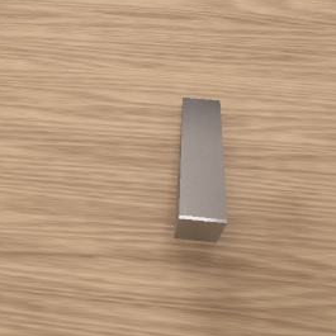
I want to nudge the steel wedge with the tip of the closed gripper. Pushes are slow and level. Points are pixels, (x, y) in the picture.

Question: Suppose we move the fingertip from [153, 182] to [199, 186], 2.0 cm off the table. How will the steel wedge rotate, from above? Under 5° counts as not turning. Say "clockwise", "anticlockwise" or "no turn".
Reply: anticlockwise
